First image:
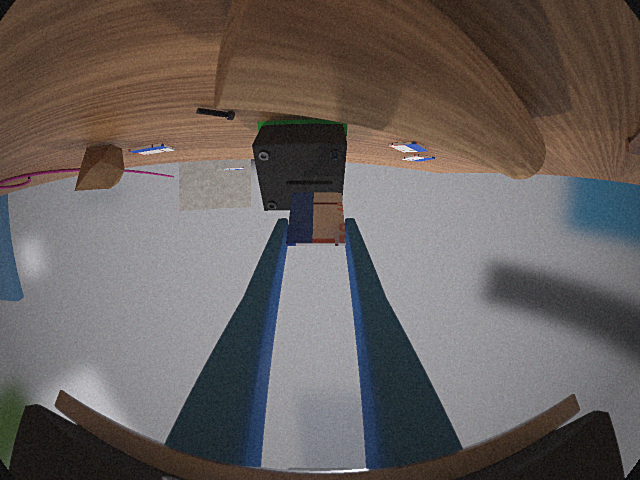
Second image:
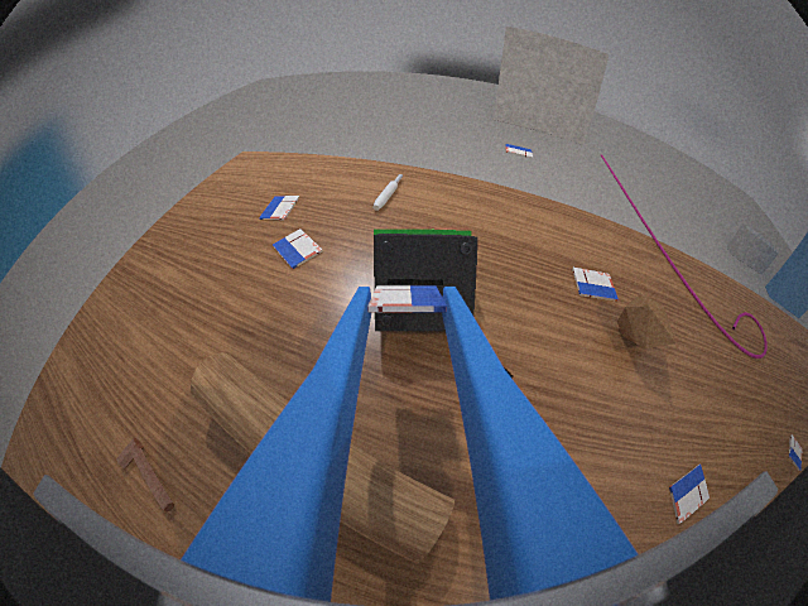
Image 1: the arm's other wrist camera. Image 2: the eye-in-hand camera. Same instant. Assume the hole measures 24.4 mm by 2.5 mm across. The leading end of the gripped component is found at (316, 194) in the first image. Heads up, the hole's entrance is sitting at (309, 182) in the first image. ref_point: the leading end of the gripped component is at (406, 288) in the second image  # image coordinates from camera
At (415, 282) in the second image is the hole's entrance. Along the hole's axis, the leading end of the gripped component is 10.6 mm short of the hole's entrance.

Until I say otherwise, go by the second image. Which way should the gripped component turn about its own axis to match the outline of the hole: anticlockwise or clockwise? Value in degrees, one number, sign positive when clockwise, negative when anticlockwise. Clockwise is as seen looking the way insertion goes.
0
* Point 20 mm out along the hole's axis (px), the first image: (307, 207)
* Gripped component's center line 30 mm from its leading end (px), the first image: (316, 241)
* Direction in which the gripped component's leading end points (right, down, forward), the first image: [0.00, -0.76, 0.64]
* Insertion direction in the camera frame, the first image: [0.00, -0.76, 0.64]
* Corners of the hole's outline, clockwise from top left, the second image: (387, 279), (443, 279), (443, 285), (387, 284)
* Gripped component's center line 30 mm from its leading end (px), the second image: (407, 307)
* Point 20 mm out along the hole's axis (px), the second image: (417, 291)
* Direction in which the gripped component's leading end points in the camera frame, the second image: [0.00, -0.24, 0.97]
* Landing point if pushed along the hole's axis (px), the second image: (406, 283)
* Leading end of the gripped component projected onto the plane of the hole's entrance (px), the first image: (317, 181)
